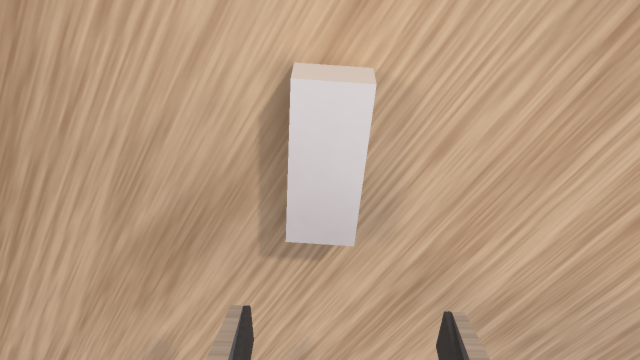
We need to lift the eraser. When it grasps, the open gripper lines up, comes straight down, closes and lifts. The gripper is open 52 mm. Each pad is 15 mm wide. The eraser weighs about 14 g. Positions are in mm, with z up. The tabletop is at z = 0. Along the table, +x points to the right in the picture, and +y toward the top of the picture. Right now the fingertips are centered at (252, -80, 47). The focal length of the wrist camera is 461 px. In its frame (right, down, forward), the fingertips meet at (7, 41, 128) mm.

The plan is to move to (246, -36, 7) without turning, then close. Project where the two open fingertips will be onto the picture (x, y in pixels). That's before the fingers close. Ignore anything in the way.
(243, 116) and (417, 121)

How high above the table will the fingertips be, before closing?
7 mm

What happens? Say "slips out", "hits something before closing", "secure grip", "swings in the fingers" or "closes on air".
secure grip

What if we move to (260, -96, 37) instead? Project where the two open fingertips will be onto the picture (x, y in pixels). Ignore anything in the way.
(288, 332) and (454, 337)

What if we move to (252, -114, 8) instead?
(274, 300) and (407, 304)

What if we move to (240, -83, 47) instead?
(211, 329) and (395, 334)

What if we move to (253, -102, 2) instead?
(278, 268) and (412, 272)

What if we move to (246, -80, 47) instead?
(233, 322) and (419, 327)

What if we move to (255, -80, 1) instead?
(279, 220) and (423, 224)
